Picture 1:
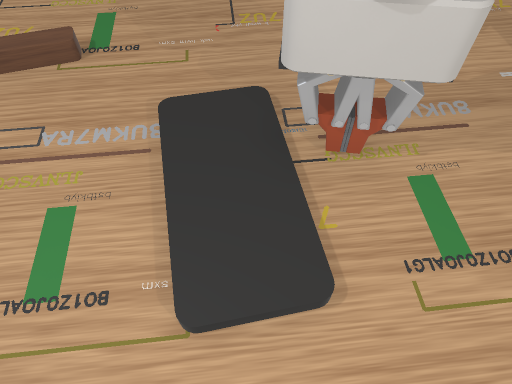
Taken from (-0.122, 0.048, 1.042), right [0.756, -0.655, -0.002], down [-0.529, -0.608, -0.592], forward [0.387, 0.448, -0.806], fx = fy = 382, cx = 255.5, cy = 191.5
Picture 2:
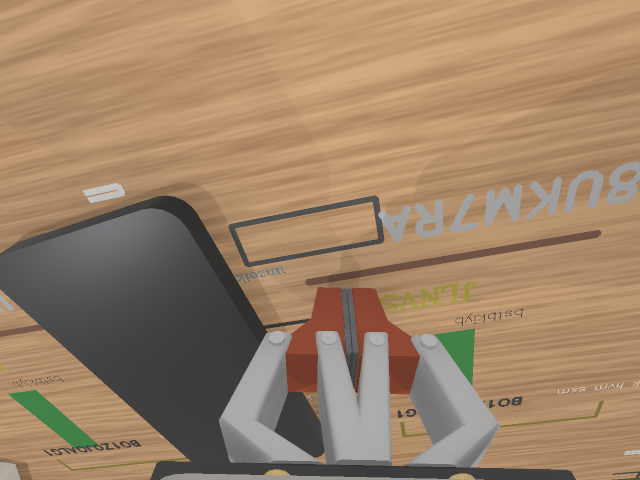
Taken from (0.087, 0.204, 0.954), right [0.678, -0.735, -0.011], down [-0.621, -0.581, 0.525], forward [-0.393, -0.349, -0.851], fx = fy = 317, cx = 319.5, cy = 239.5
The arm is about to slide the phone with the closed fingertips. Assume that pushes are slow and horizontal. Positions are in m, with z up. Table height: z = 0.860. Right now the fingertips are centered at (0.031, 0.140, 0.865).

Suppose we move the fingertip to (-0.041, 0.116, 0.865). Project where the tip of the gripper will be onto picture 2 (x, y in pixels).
(277, 409)

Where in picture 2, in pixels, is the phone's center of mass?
(197, 373)

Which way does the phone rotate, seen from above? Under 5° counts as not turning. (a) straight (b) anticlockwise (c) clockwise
c
